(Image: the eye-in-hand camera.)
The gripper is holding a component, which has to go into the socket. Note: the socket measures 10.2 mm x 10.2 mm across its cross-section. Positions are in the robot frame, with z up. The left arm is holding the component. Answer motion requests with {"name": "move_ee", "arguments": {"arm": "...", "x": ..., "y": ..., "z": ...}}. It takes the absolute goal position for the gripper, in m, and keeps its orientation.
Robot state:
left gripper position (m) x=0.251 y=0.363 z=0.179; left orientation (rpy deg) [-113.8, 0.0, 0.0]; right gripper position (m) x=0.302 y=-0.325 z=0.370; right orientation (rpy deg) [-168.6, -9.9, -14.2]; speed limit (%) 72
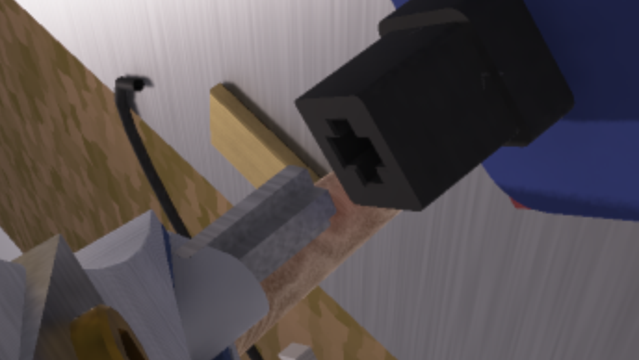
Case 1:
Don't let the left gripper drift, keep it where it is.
{"name": "move_ee", "arguments": {"arm": "left", "x": 0.251, "y": 0.363, "z": 0.179}}

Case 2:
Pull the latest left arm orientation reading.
[-113.8, 0.0, 0.0]

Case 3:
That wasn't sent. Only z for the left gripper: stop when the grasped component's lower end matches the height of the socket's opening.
{"name": "move_ee", "arguments": {"arm": "left", "x": 0.251, "y": 0.363, "z": 0.170}}
